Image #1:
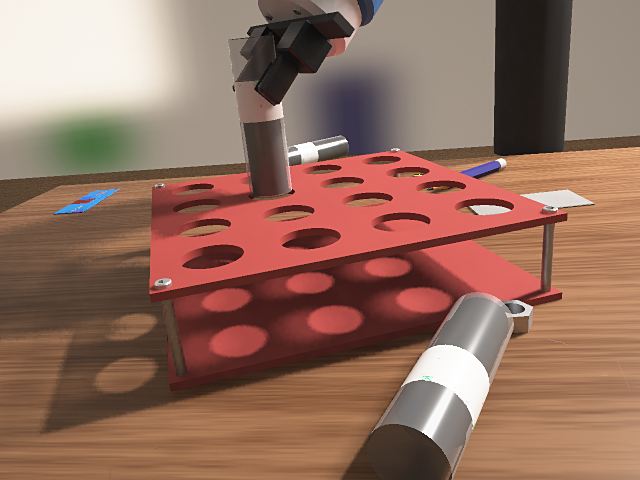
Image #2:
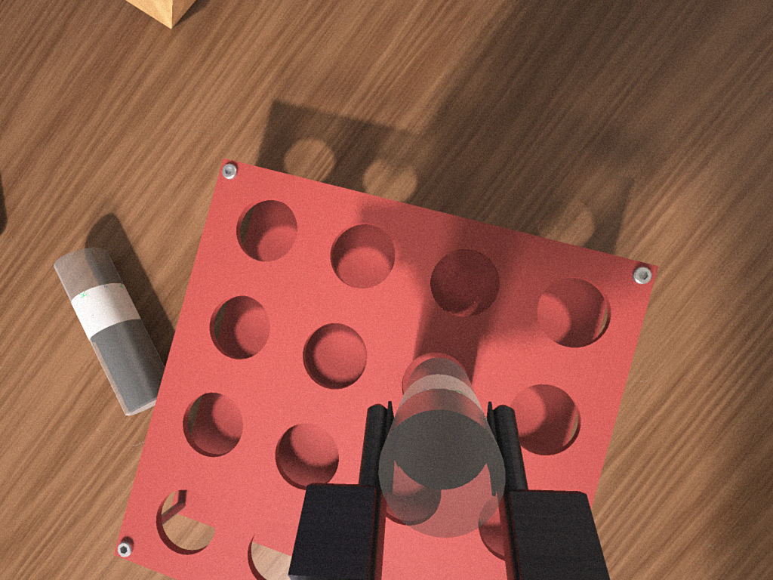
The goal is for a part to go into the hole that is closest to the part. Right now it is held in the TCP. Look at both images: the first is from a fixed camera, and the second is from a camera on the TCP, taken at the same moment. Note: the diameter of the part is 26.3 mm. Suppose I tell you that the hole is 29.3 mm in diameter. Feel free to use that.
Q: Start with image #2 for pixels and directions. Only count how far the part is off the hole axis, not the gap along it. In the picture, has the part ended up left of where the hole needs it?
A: No
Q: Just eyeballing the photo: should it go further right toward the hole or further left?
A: It should go further left.
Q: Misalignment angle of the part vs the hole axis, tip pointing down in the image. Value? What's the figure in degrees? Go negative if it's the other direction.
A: 0.3
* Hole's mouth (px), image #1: (271, 193)
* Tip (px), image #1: (271, 192)
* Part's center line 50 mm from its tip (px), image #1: (260, 112)
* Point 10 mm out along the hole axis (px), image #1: (269, 178)
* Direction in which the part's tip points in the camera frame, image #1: [0.10, 0.94, 0.34]
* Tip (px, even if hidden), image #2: (439, 388)
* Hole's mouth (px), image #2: (435, 386)
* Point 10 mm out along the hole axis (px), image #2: (435, 391)
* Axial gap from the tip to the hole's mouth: 0 mm
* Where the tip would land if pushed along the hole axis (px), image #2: (439, 388)
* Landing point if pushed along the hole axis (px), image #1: (271, 193)
